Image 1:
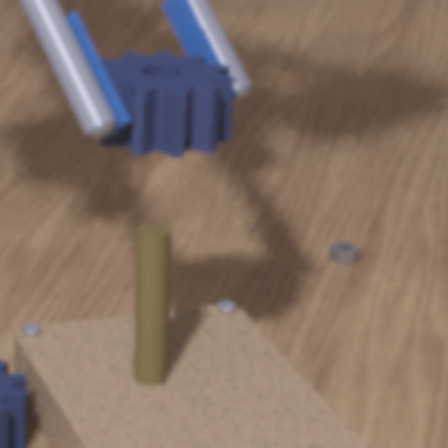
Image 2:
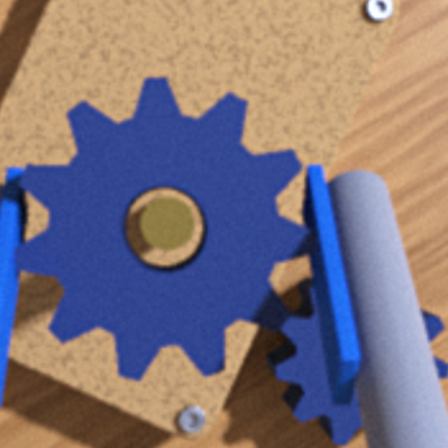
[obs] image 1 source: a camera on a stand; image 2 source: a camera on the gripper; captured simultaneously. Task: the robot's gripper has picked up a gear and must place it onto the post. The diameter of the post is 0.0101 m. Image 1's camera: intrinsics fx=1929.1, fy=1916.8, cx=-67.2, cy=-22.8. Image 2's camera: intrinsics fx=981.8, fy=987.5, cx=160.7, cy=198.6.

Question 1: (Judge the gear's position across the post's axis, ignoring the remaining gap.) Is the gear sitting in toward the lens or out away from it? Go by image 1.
out
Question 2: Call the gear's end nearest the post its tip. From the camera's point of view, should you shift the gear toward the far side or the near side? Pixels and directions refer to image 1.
The near side
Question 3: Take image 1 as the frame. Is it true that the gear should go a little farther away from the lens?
No
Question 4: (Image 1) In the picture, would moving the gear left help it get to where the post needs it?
Yes
